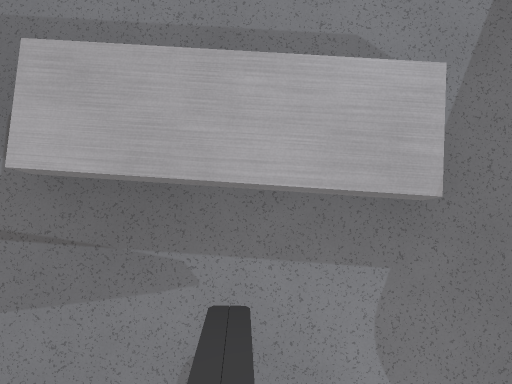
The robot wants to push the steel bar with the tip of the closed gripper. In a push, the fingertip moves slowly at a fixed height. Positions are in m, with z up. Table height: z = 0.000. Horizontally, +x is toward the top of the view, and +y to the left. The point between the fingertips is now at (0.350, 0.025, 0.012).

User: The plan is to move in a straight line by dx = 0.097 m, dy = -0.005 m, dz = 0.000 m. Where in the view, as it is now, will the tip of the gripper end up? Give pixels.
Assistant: (245, 27)

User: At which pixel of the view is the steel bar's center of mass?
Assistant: (227, 121)

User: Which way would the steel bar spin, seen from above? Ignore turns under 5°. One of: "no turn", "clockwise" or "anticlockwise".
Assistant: anticlockwise
